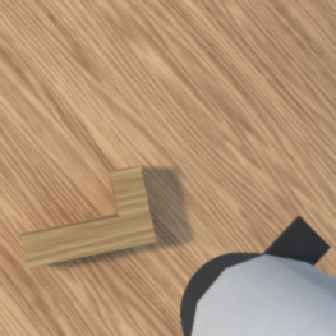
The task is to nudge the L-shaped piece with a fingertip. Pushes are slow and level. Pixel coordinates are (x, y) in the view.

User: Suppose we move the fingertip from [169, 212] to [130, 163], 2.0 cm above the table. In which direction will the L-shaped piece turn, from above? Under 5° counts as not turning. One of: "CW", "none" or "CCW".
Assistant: CCW
